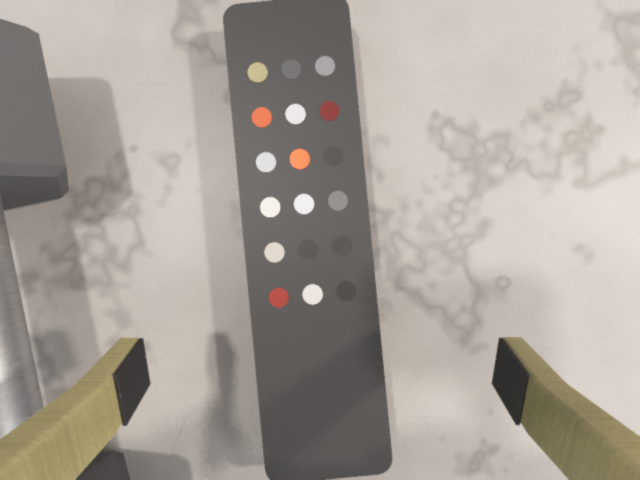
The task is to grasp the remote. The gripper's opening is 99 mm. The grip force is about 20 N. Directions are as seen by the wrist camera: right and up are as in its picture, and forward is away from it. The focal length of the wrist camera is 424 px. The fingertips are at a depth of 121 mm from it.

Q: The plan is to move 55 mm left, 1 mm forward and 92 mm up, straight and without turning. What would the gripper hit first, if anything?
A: The dumbbell

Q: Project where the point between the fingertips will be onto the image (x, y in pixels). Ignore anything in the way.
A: [127, 40]

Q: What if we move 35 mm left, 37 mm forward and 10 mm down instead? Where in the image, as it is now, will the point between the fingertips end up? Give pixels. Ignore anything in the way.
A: [227, 359]

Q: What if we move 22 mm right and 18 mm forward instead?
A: [388, 344]

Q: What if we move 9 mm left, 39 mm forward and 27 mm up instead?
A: [296, 259]

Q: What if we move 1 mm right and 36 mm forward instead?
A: [323, 333]

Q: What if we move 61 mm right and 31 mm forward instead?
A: [491, 336]

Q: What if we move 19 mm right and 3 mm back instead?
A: [388, 364]

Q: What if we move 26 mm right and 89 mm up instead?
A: [412, 49]
